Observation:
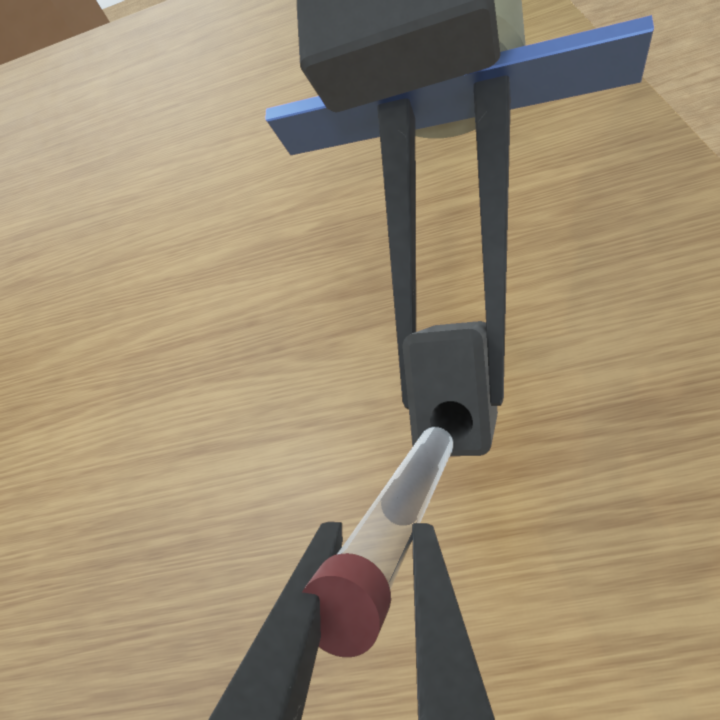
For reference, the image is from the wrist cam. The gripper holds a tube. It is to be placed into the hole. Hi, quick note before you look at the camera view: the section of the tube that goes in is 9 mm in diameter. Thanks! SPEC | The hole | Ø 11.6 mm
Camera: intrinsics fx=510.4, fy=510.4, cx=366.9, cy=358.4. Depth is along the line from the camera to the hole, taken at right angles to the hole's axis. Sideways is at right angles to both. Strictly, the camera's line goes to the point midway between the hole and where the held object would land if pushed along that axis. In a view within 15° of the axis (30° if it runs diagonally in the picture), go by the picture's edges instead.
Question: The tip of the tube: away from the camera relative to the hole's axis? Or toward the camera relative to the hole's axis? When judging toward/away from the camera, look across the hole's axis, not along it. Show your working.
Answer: Leading end at (436, 442), hole at (451, 421)
Gap along the axis ≈ 3.4 mm
Pushed straight in, it lands at (438, 439)
Its miss has a component of 21.3 px away from the camera
Scale that way ≈ 3.5 px/mm
Offset = 21.3 / 3.5 = 6.1 mm
Answer: away
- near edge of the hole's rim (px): (461, 403)
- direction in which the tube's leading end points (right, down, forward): [0.29, -0.12, 0.95]
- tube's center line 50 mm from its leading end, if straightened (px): (391, 522)
